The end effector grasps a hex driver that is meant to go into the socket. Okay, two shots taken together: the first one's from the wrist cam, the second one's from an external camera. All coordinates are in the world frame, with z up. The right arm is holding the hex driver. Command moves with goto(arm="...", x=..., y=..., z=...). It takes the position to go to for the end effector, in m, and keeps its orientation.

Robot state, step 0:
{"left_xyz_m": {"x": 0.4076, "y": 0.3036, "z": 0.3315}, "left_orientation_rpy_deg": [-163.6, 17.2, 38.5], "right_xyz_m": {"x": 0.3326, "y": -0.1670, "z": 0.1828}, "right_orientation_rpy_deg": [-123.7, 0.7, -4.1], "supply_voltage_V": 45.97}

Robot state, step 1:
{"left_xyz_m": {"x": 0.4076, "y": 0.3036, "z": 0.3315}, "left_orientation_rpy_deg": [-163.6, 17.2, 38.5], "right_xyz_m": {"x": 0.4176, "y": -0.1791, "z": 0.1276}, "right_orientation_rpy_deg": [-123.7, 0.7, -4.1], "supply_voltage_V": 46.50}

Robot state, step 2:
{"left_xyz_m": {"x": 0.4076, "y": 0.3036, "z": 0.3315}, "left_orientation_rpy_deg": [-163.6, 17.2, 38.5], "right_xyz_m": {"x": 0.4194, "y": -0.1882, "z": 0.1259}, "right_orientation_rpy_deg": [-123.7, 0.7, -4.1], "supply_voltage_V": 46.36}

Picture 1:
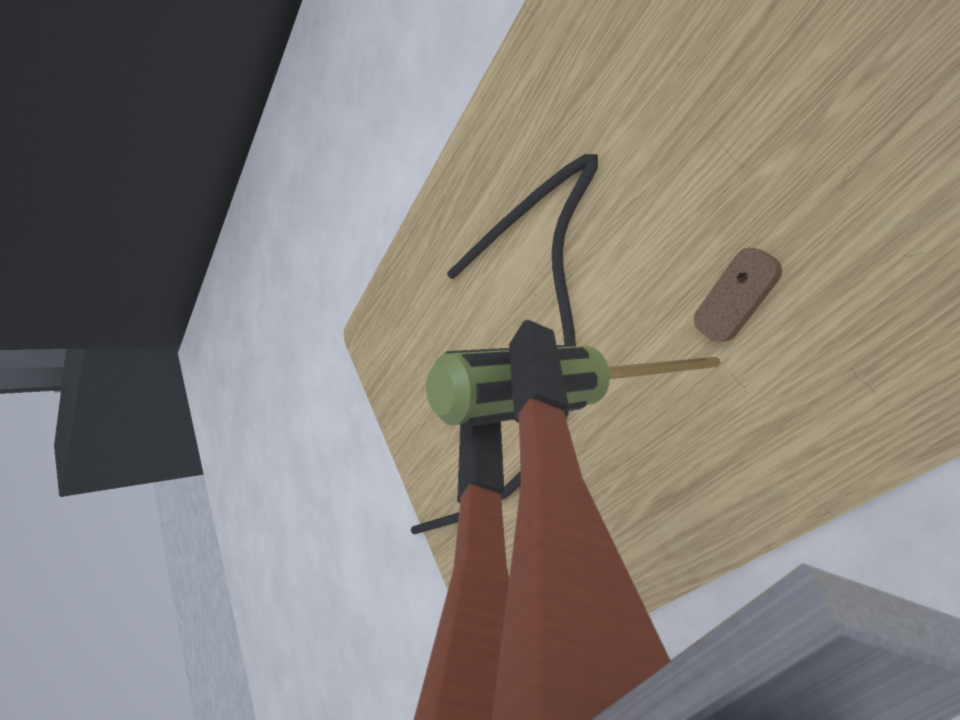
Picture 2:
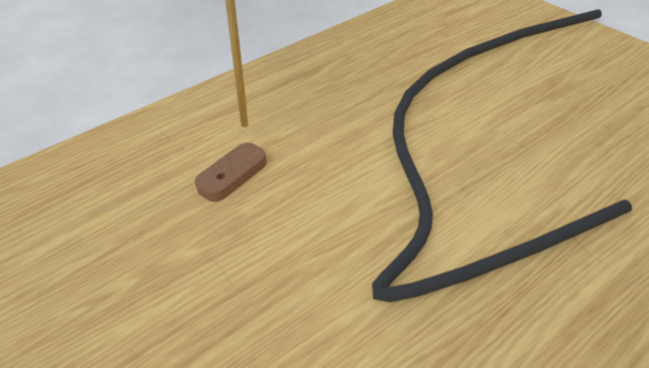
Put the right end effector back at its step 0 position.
goto(arm="right", x=0.3326, y=-0.1670, z=0.1828)
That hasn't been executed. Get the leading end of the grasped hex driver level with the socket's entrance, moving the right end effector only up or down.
goto(arm="right", x=0.4194, y=-0.1882, z=0.1207)
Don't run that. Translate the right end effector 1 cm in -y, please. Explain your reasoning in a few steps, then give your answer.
Now at {"x": 0.4194, "y": -0.1882, "z": 0.1259}
Move by {"x": 0.0000, "y": -0.0100, "z": 0.0000}
x: 0.4194 + 0.0000 = 0.4194
y: -0.1882 - 0.0100 = -0.1982
z: 0.1259 + 0.0000 = 0.1259
Answer: goto(arm="right", x=0.4194, y=-0.1982, z=0.1259)
